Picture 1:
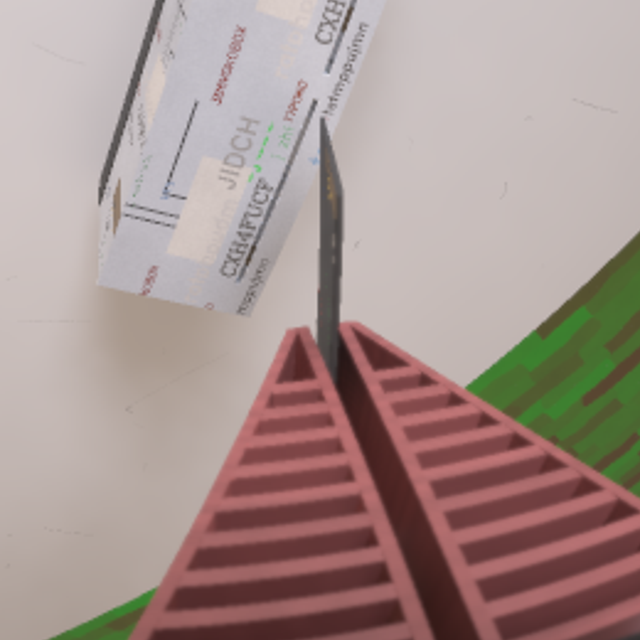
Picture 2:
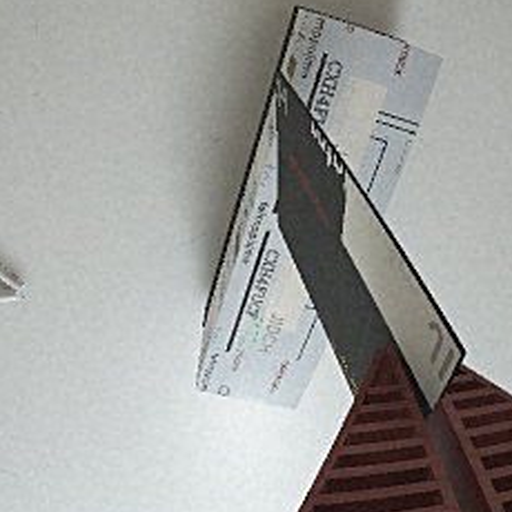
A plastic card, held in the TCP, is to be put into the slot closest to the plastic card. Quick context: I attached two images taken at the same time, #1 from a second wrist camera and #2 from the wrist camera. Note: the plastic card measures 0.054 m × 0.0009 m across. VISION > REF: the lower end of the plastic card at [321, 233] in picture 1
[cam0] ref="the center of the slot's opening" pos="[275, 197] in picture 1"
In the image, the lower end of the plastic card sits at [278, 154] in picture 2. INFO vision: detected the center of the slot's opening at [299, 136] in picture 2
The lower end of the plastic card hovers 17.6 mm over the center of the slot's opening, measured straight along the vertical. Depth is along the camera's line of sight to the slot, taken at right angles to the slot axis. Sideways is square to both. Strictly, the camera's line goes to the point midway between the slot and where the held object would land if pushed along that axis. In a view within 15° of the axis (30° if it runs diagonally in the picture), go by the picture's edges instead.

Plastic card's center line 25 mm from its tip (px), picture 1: [323, 264]
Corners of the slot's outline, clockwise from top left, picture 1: [312, 103], [317, 105], [241, 280], [237, 279]
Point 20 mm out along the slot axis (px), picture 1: [293, 240]
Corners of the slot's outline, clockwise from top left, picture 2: [322, 55], [327, 57], [277, 210], [273, 209]
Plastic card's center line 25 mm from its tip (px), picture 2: [308, 212]
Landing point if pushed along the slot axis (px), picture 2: [275, 137]
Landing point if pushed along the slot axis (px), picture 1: [304, 196]
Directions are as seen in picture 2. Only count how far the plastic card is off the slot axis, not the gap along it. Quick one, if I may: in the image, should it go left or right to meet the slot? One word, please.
right
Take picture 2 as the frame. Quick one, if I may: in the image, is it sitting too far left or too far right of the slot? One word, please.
left
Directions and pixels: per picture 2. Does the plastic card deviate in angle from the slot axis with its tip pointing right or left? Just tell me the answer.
Left
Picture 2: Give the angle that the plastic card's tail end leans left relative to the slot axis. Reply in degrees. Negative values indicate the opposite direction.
-11
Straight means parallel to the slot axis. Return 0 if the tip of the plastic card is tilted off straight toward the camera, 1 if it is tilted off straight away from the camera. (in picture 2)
0
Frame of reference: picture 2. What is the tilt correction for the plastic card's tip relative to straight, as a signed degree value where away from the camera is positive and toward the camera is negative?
+20°
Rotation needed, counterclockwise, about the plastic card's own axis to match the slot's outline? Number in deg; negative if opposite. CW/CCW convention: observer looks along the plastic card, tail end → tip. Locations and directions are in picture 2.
-20
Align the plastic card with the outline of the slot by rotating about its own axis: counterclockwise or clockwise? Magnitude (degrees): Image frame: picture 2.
20° clockwise
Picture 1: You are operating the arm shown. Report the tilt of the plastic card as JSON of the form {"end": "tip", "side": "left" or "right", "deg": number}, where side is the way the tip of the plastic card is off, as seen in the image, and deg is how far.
{"end": "tip", "side": "right", "deg": 6}
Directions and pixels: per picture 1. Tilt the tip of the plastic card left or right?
Left
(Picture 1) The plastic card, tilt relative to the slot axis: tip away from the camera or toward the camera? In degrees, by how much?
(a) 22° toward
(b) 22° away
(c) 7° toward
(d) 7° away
b
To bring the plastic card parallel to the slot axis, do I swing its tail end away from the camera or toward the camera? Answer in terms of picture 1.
Away
